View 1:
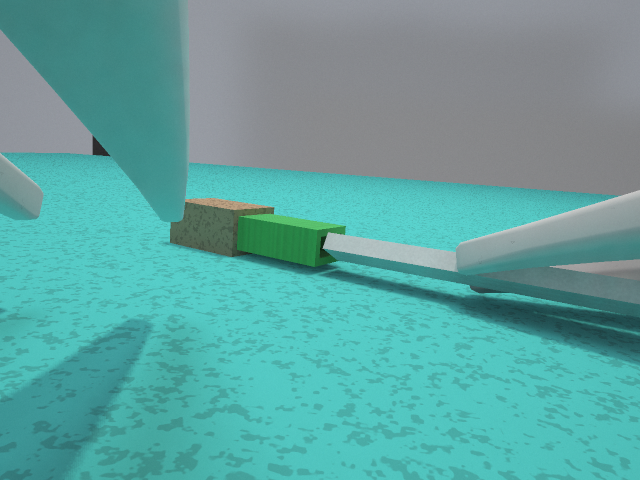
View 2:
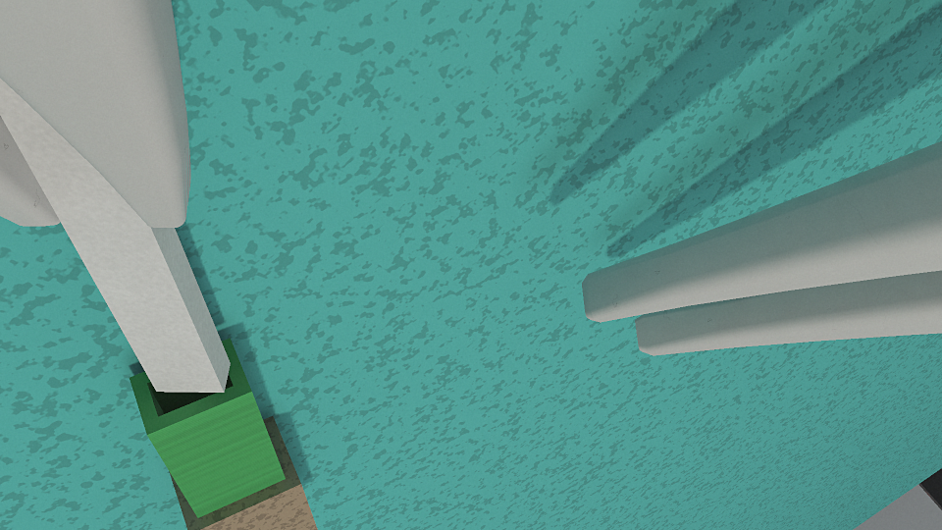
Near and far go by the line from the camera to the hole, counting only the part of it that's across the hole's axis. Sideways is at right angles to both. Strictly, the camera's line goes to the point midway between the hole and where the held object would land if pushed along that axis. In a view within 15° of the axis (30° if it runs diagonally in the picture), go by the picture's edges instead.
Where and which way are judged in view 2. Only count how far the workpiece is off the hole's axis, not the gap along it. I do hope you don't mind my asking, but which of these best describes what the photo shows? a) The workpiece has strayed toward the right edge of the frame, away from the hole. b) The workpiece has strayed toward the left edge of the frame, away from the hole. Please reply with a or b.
a
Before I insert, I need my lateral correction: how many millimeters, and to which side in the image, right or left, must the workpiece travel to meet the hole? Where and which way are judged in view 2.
1 mm, left
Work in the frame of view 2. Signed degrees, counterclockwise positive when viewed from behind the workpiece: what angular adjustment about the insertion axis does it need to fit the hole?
+28.0
